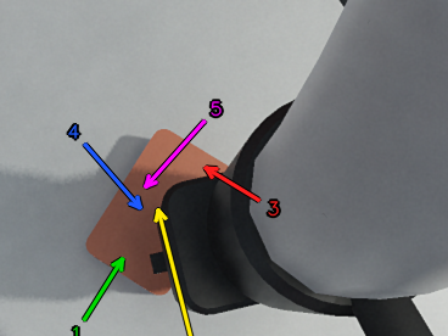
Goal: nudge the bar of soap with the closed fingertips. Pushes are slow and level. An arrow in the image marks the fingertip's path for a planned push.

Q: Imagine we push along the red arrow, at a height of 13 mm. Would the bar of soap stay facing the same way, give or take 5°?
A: No
